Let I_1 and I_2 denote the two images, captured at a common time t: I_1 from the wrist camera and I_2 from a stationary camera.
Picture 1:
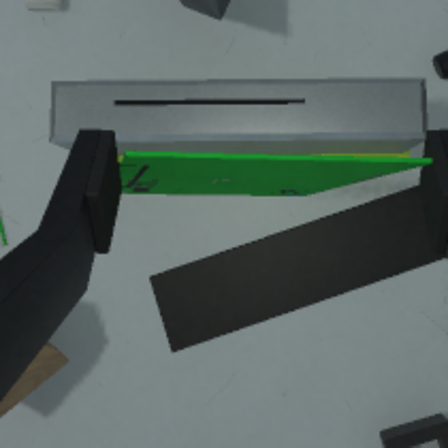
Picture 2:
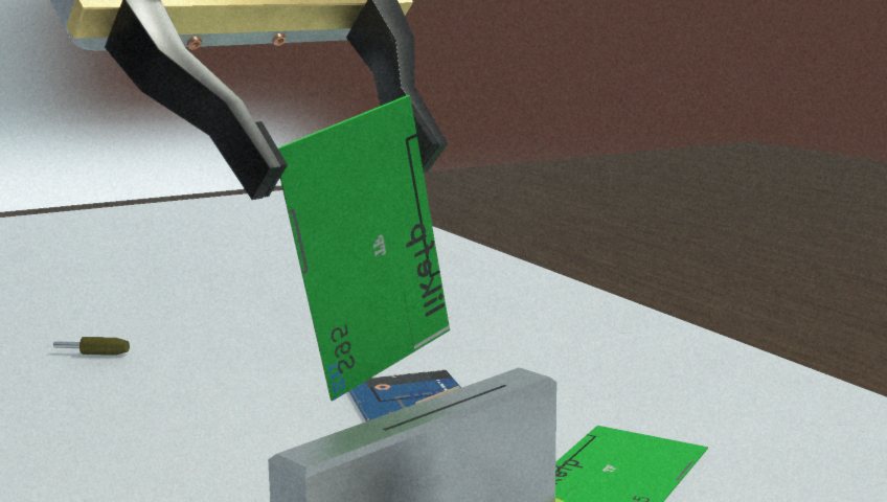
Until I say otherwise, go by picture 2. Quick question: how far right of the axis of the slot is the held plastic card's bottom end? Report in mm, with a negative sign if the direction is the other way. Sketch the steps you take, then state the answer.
Leading end at (393, 364), slot at (448, 406)
Gap along the axis ≈ 8.0 mm
Pushed straight in, it lands at (393, 386)
Its miss has a component of 54.2 px left
Scale that way ≈ 3.03 px/mm
Offset = 54.2 / 3.03 = 17.9 mm
So: -17.9
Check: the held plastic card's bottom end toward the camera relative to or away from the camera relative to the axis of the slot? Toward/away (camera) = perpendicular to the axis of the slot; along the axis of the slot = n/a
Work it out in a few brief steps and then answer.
Leading end at (393, 364), slot at (448, 406)
Gap along the axis ≈ 8.0 mm
Pushed straight in, it lands at (393, 386)
Its miss has a component of 20.8 px away from the camera
Scale that way ≈ 1.08 px/mm
Offset = 20.8 / 1.08 = 19.3 mm
So: Away
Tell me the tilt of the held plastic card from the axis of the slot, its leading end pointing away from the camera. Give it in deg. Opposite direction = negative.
10
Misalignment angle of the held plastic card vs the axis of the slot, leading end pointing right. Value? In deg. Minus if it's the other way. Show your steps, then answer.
Leading end at (393, 364)
50 mm back along its center line: (366, 228)
If it were straight, that would be at (389, 218)
The difference has a component of 22.8 px left
At about 3.11 px/mm, that's 22.8 / 3.11 = 7.3 mm
Its top leans asin(7.3 / 50) = 8° that way, so its leading end points right
So: 8
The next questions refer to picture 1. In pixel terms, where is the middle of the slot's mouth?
(209, 102)
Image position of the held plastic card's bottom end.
(207, 193)
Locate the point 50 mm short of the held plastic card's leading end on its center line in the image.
(244, 176)
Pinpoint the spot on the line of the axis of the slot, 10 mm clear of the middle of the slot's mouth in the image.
(206, 96)
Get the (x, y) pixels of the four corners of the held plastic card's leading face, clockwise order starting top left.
(111, 190), (299, 193), (299, 196), (111, 194)
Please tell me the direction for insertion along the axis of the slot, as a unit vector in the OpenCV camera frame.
[0.00, 0.17, 0.99]
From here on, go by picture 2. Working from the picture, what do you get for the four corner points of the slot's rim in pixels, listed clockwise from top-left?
(384, 428), (502, 385), (505, 386), (387, 429)
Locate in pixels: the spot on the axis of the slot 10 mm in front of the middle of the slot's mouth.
(447, 377)
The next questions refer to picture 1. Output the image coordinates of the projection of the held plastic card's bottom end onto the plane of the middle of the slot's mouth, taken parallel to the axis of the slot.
(209, 194)
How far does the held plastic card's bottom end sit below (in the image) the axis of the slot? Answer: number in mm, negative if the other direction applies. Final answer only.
26.3
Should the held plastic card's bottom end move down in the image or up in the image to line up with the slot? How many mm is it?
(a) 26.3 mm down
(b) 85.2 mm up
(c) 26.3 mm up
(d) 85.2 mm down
c
